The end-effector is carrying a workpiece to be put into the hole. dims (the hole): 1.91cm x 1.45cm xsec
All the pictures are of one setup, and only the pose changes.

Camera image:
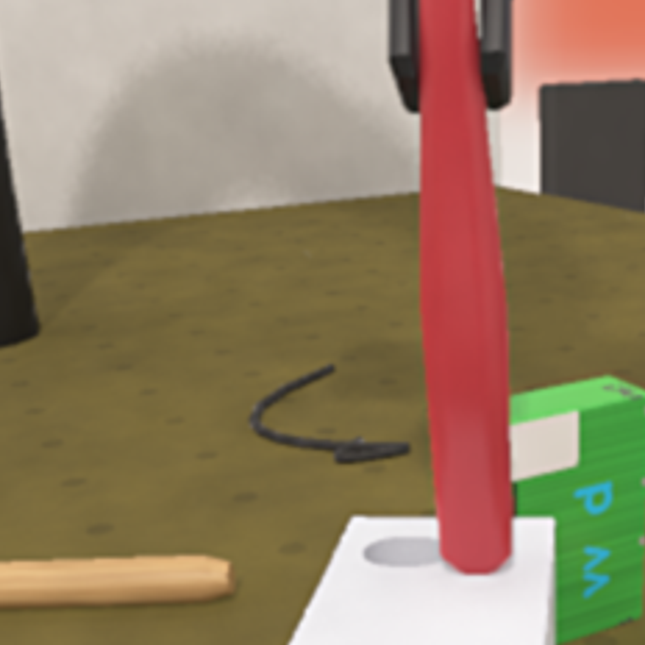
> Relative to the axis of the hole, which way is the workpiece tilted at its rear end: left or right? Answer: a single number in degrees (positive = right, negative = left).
-1
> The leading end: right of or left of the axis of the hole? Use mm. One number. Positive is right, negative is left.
14.3

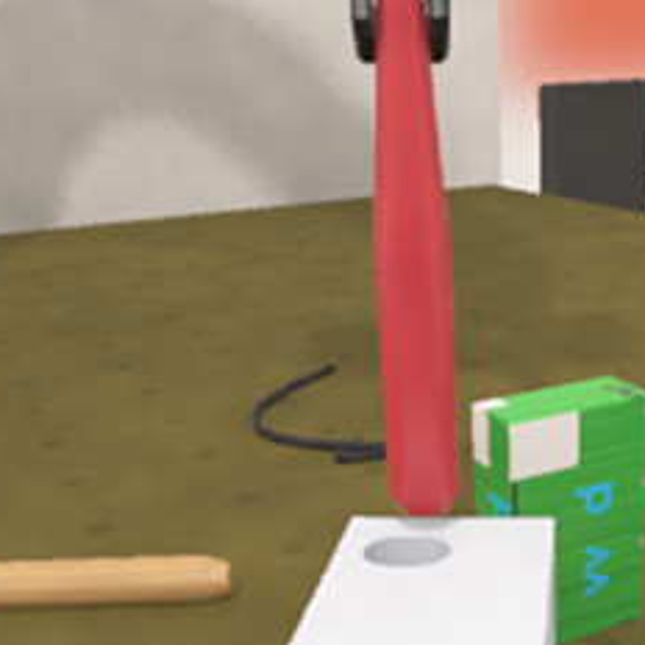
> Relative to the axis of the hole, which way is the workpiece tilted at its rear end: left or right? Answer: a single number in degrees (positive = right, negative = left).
1
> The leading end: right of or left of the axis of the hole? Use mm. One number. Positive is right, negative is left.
4.5

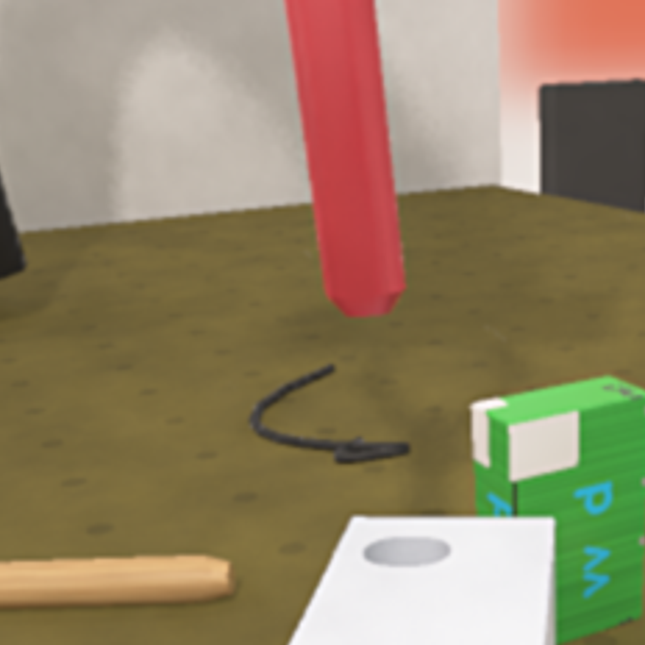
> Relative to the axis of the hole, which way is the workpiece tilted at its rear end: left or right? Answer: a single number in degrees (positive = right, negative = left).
-2
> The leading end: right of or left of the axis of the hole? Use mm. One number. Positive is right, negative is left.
-3.6

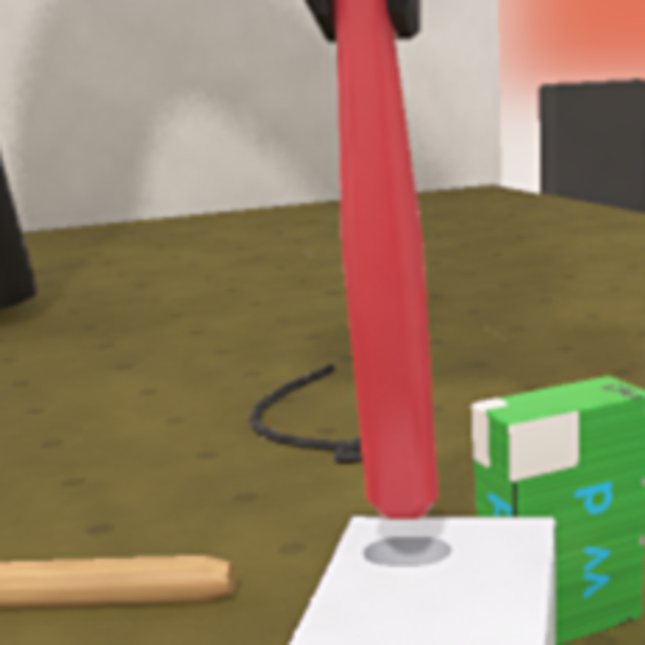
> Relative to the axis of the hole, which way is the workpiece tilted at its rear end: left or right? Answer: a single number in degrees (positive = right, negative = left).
0
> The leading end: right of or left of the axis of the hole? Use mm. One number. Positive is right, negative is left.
0.0

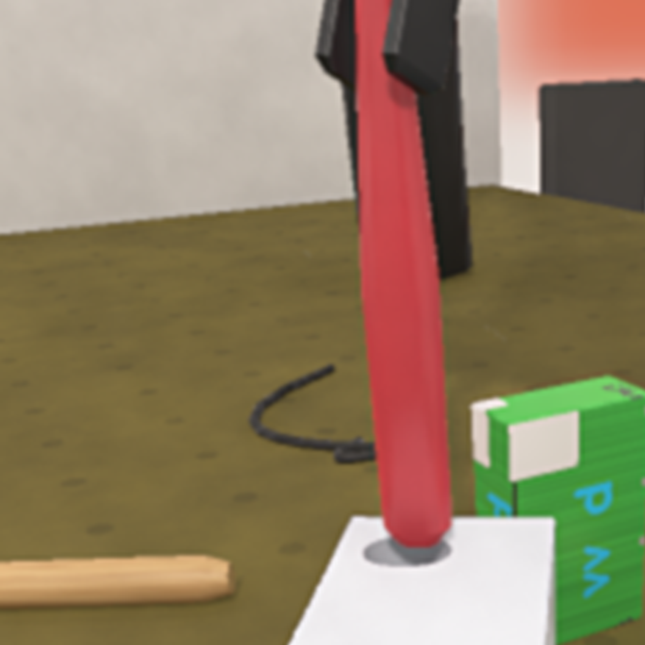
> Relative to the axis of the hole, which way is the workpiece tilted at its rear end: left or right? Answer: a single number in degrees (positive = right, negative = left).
0
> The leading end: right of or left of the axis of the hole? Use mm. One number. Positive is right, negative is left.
2.7

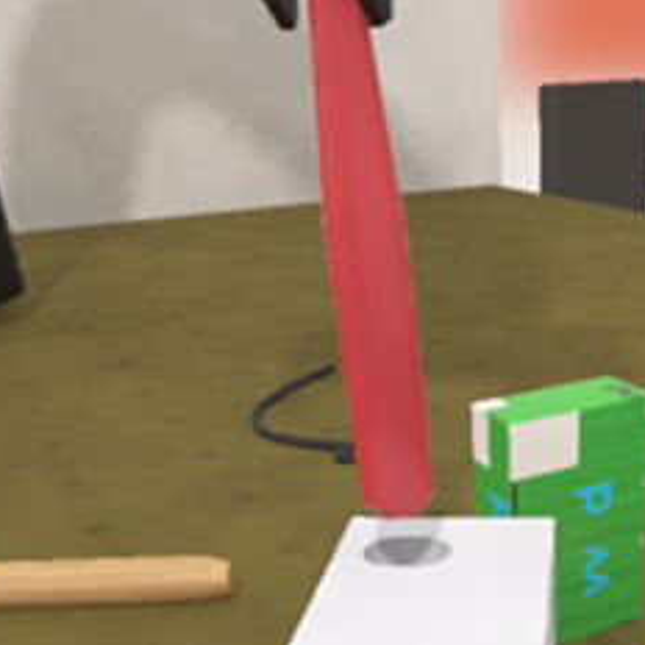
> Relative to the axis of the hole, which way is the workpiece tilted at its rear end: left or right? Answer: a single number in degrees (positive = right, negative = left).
-2
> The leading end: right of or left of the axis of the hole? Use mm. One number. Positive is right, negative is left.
-0.7

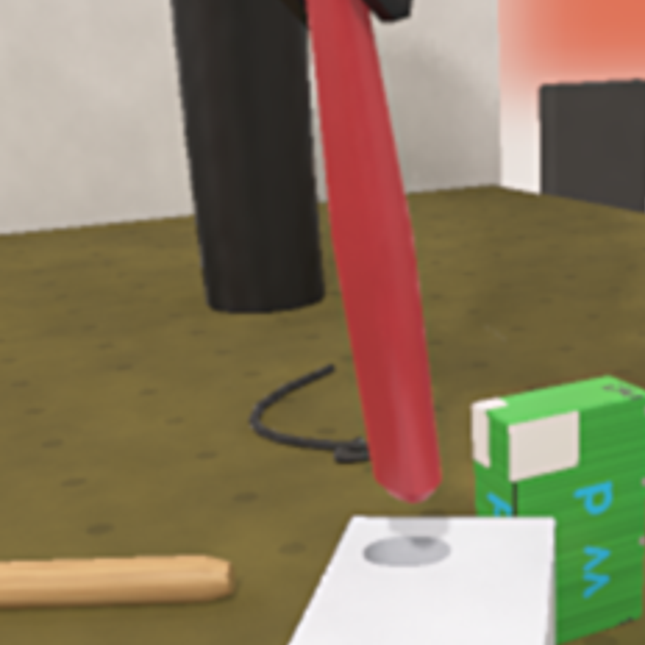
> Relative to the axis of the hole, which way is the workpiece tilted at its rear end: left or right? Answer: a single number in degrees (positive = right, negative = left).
-3
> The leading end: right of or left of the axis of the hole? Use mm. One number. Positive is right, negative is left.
1.6

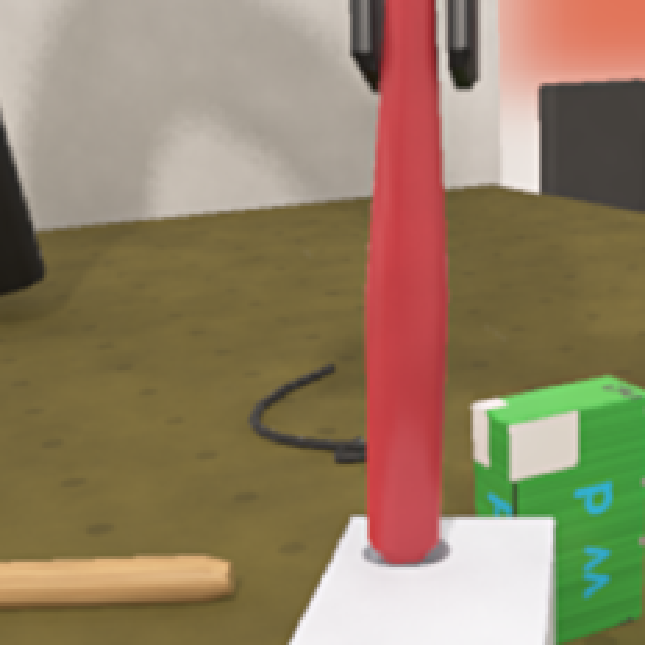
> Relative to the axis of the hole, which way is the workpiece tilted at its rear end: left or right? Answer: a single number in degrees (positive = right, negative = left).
5
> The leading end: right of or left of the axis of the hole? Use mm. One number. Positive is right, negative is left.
-0.8
